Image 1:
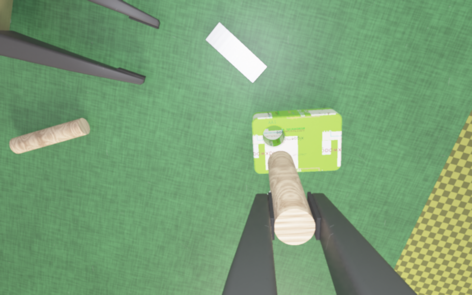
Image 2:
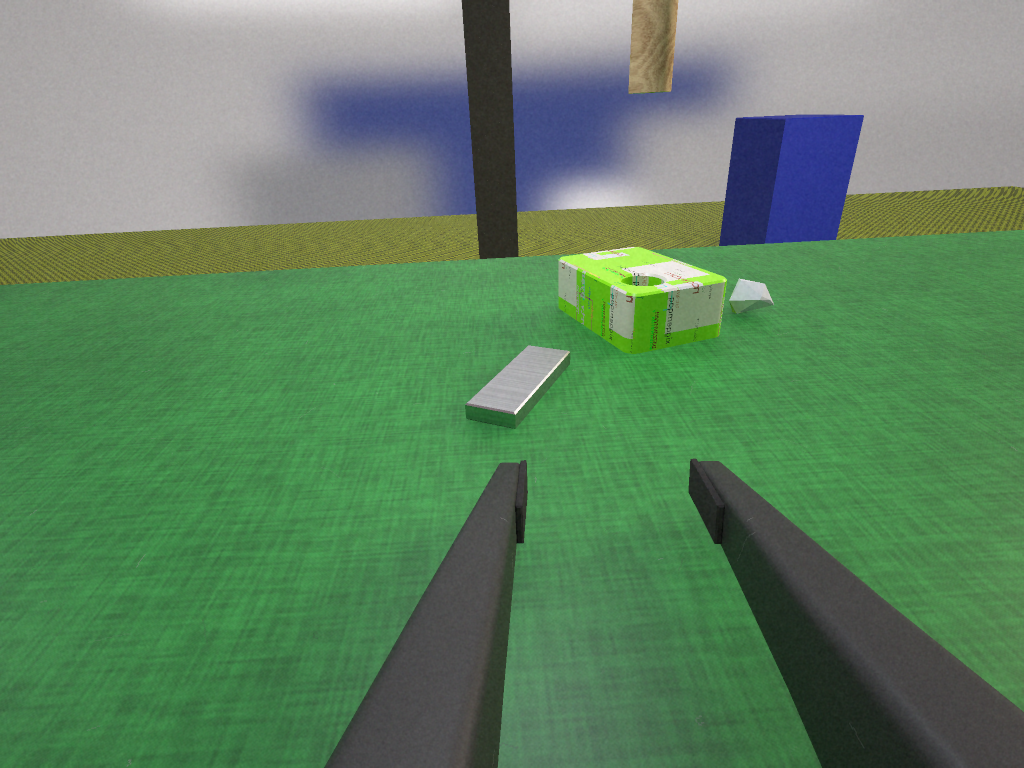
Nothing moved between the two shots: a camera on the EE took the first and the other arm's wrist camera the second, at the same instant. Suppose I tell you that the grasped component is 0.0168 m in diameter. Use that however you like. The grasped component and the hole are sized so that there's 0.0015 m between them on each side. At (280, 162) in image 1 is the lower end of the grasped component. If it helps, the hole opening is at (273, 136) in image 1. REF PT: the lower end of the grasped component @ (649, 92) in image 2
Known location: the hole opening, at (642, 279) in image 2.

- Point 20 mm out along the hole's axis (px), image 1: (275, 142)
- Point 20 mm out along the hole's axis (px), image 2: (645, 236)
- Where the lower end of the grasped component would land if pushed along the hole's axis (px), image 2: (637, 280)
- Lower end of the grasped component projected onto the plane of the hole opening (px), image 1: (273, 133)
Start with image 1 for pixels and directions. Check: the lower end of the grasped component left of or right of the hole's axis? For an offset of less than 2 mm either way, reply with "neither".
neither
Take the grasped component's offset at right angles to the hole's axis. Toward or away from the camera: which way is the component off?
Toward the camera
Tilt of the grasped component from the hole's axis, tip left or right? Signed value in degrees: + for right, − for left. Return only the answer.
0
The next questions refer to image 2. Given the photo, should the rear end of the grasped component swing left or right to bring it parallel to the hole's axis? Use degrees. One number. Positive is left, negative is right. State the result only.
0
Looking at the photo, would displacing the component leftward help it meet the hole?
No
